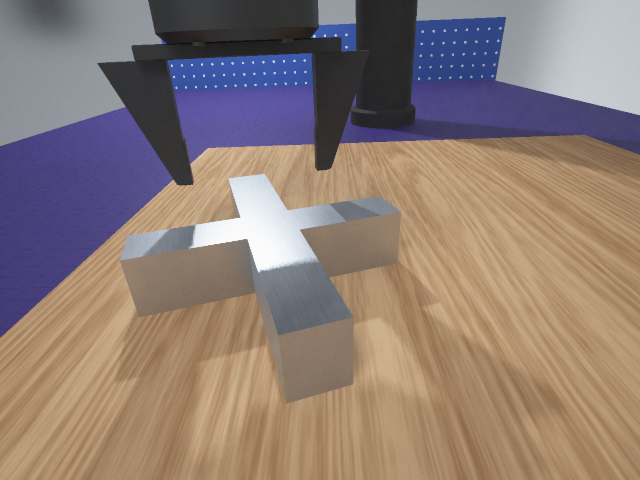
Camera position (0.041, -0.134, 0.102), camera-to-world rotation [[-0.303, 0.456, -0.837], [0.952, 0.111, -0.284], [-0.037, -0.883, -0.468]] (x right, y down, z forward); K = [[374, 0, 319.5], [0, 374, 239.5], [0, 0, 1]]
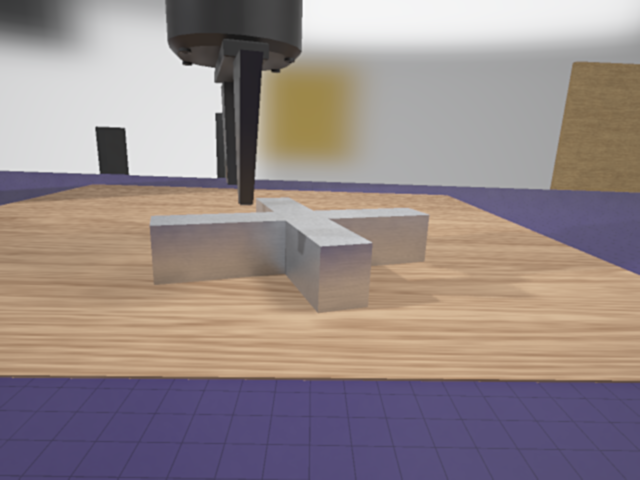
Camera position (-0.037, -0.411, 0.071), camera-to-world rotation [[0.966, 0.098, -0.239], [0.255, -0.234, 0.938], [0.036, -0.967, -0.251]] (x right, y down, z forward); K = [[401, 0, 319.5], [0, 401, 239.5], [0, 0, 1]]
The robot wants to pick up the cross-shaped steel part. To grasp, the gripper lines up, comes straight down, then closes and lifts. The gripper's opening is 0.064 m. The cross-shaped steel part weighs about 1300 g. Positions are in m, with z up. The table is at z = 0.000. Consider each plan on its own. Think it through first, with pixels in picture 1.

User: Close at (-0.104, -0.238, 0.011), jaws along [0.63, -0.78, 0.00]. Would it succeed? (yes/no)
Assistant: Open fingertips: (152, 258) and (278, 233)
Their height above the table: 0.011 m
Way in: a finger hits the cross-shaped steel part at (274, 202).
Answer: no

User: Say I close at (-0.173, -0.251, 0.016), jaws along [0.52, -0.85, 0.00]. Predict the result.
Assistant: Open fingertips: (207, 194) and (302, 183)
Their height above the table: 0.016 m
Way in: clear.
Between the pads: nothing. They close 0.007 m to the side of it.
Answer: The fingers miss it, and close on air.
